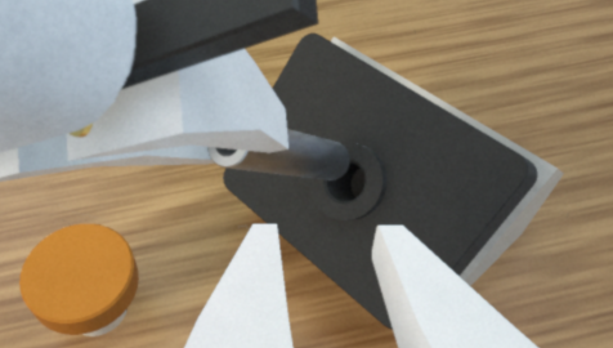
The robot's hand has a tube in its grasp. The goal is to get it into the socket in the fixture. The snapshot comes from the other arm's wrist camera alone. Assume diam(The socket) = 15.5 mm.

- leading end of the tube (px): (331, 160)
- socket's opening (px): (344, 181)
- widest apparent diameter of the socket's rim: 41 px
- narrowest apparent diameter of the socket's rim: 38 px
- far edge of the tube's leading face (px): (314, 158)
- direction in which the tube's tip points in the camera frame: [0.58, 0.00, 0.82]
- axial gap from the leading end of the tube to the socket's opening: 1.05 cm
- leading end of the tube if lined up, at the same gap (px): (332, 179)
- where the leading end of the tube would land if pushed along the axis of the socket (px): (343, 163)
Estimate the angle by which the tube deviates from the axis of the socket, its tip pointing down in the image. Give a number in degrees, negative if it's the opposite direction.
0
